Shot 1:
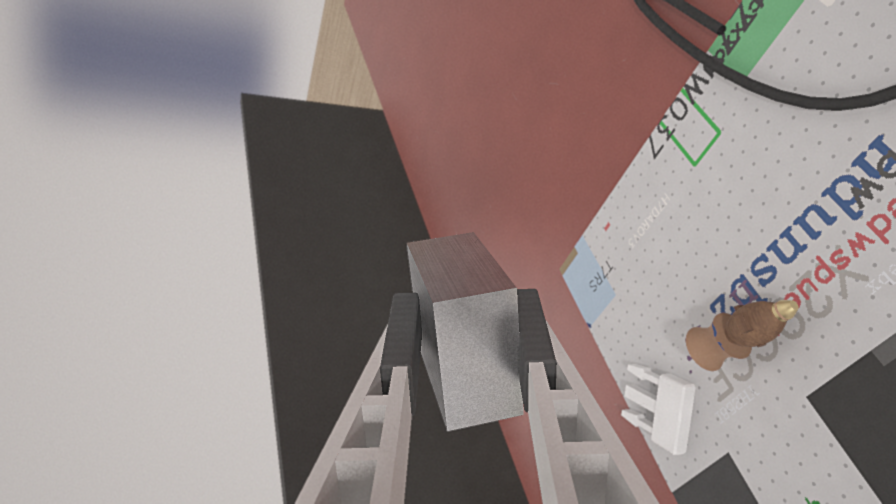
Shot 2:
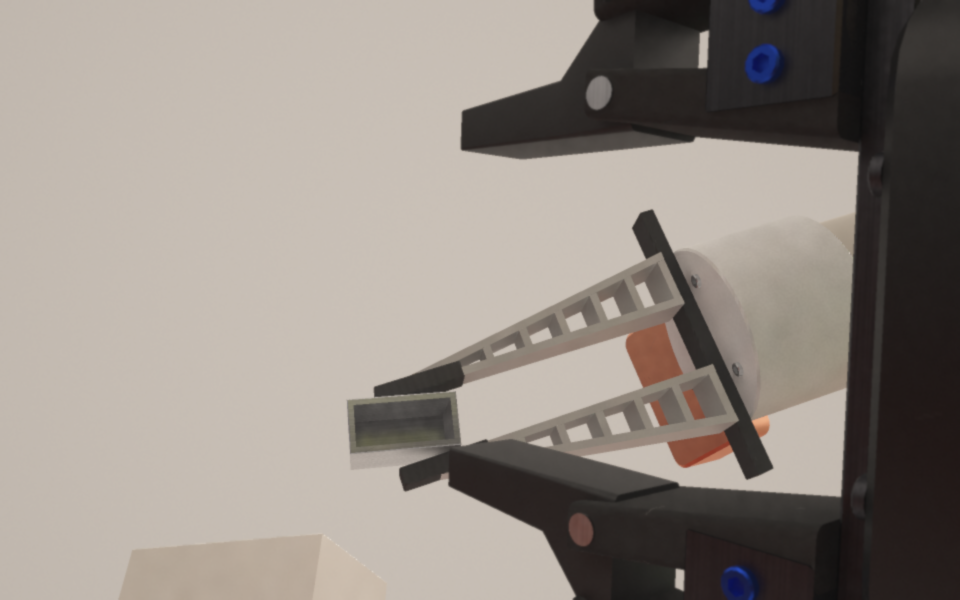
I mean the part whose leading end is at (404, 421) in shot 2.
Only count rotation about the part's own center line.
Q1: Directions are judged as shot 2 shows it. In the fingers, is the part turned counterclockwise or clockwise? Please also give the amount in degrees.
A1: Clockwise, 13°
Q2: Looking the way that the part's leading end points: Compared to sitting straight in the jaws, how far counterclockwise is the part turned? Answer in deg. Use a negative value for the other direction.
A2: 13
